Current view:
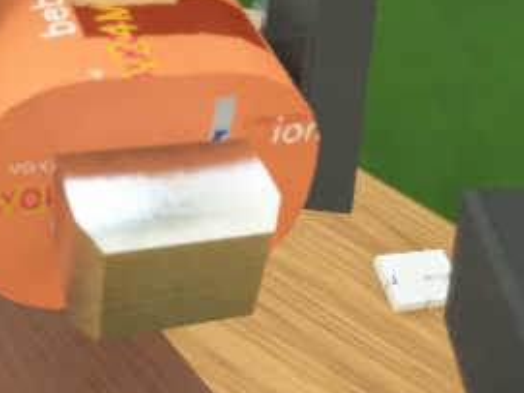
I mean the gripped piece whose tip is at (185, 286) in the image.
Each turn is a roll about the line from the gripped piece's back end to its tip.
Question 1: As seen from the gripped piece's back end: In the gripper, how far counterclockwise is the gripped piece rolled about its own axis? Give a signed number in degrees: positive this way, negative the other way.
-14
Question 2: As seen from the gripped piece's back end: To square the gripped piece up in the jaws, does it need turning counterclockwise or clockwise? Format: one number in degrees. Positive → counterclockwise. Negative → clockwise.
14
